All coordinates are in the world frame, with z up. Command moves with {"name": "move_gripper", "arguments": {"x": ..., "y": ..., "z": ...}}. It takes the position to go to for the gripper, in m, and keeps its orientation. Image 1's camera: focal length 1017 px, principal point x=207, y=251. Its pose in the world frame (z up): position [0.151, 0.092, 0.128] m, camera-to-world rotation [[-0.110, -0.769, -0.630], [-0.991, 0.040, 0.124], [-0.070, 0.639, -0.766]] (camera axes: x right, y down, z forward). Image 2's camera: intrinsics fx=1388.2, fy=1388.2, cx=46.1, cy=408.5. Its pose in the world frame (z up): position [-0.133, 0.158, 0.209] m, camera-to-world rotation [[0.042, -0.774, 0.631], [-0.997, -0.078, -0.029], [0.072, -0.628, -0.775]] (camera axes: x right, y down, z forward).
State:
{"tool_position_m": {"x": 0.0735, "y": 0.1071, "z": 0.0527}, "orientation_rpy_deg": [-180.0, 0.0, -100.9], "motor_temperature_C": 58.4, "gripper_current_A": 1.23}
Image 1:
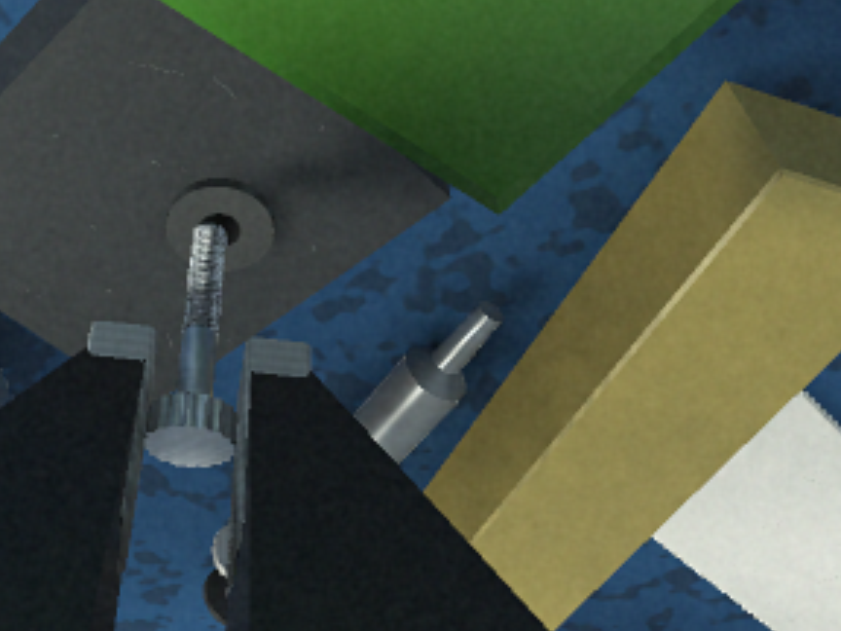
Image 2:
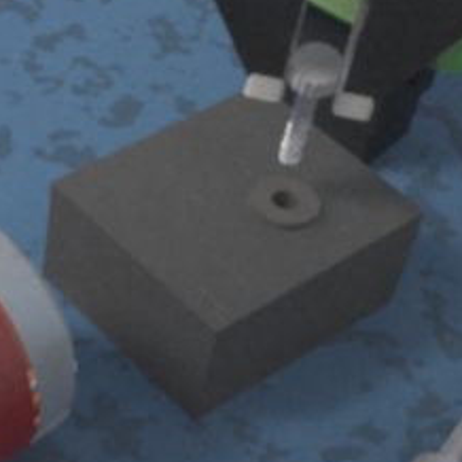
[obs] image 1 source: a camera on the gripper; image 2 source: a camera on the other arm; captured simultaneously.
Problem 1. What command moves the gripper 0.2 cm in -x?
{"name": "move_gripper", "arguments": {"x": 0.0715, "y": 0.1071, "z": 0.0527}}
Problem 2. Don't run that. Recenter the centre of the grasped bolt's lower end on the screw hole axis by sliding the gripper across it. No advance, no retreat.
{"name": "move_gripper", "arguments": {"x": 0.0685, "y": 0.1069, "z": 0.0527}}
